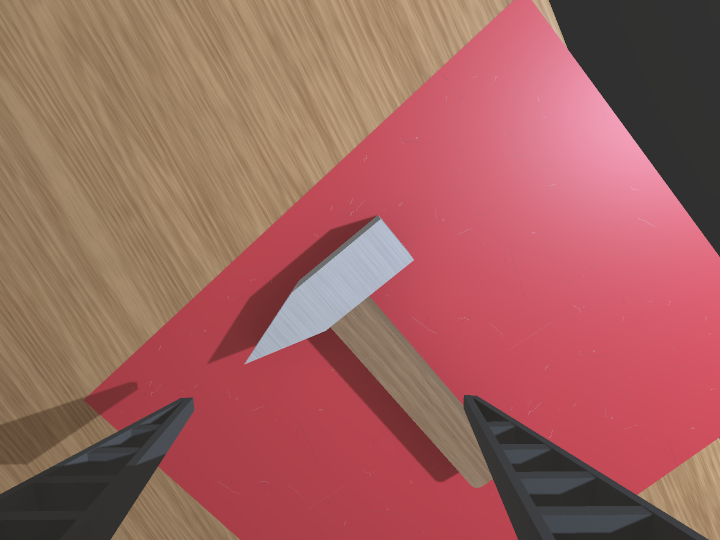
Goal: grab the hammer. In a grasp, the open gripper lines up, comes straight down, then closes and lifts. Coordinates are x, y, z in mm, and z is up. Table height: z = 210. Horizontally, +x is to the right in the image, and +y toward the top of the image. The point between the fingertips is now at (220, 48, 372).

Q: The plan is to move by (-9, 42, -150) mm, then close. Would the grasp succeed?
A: No

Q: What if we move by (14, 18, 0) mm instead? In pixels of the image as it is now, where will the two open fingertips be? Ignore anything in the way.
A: (235, 349) and (512, 346)

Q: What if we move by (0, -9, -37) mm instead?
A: (230, 378) and (440, 376)
